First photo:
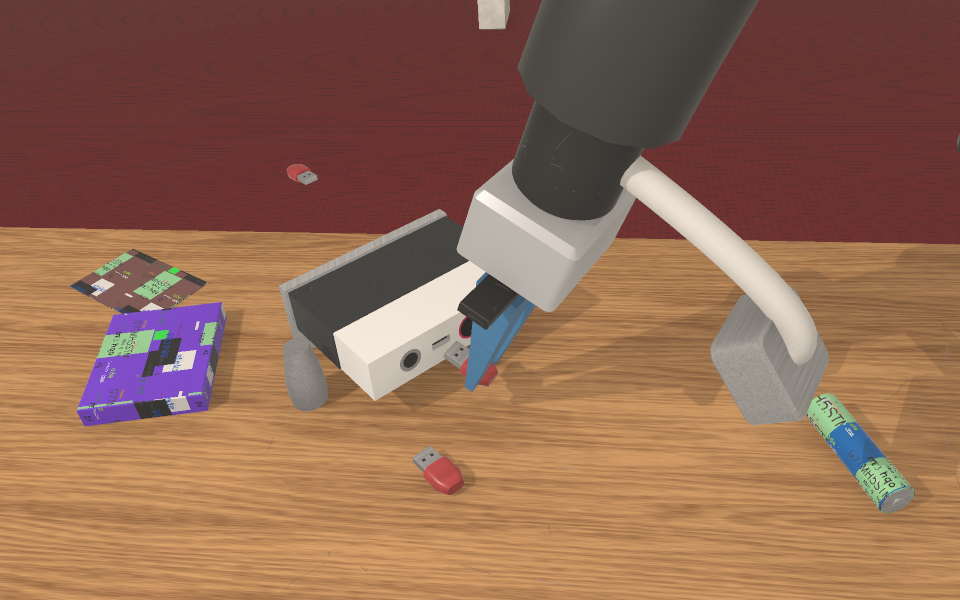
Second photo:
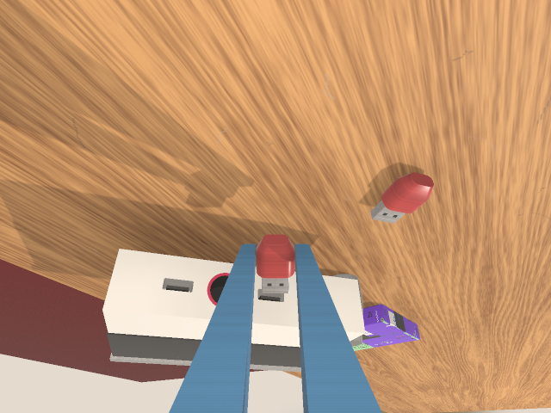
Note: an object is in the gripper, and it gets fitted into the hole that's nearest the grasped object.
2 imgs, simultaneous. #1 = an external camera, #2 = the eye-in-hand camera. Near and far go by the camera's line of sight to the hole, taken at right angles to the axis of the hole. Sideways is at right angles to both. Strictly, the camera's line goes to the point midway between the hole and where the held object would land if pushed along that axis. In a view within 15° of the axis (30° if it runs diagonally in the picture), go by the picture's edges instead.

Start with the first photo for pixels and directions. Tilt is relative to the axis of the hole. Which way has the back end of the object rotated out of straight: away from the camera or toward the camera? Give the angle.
Away from the camera, 26.4°

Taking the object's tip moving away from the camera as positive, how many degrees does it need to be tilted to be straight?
26.4°
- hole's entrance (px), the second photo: (271, 295)
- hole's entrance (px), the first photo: (441, 342)
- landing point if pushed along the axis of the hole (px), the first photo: (441, 342)
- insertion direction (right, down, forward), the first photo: [-0.64, -0.45, 0.62]
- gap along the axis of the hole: 7.6 mm
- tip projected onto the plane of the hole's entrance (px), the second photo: (270, 295)
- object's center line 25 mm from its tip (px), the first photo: (486, 374)
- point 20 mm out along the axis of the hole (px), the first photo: (463, 360)
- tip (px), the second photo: (275, 289)
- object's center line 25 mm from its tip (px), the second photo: (275, 247)
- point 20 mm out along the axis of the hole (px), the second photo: (284, 279)
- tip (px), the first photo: (449, 348)
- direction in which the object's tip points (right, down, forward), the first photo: [-0.81, -0.55, 0.21]

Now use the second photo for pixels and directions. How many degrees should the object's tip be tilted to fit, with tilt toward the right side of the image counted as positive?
-16.5°

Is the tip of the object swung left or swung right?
It's swung right.
